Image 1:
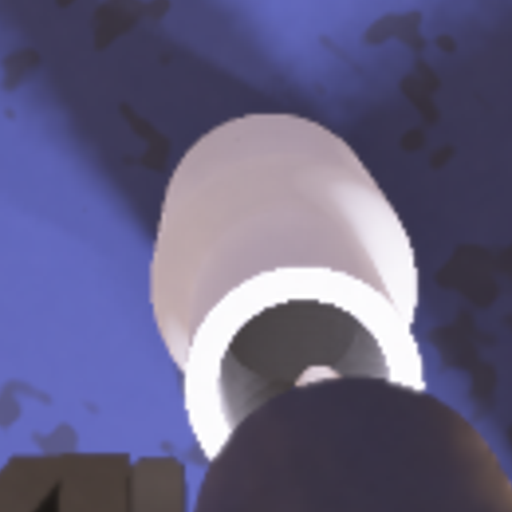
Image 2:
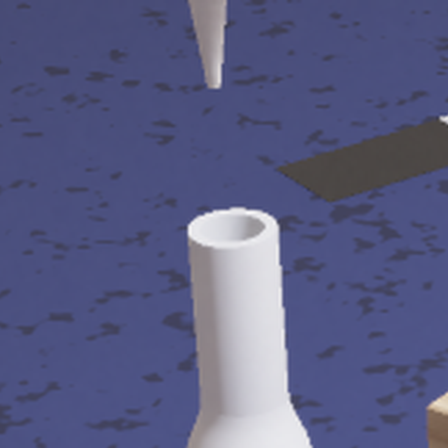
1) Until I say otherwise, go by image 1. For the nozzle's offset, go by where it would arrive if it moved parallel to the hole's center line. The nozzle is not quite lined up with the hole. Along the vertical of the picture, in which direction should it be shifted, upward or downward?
Downward
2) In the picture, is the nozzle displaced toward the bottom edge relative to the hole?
No
